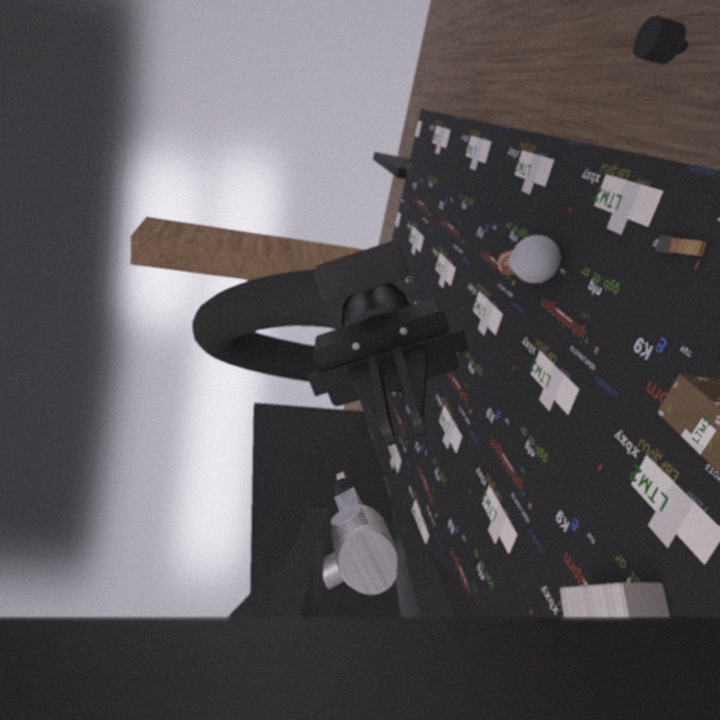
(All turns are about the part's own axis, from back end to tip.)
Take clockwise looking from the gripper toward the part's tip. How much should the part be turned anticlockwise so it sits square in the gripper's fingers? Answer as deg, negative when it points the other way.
-27
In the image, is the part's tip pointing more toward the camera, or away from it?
away
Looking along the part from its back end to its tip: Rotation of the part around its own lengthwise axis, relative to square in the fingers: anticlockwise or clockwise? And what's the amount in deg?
anticlockwise, 27 degrees
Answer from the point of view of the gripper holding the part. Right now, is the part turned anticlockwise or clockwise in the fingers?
anticlockwise
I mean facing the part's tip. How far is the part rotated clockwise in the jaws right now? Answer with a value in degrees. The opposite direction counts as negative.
27
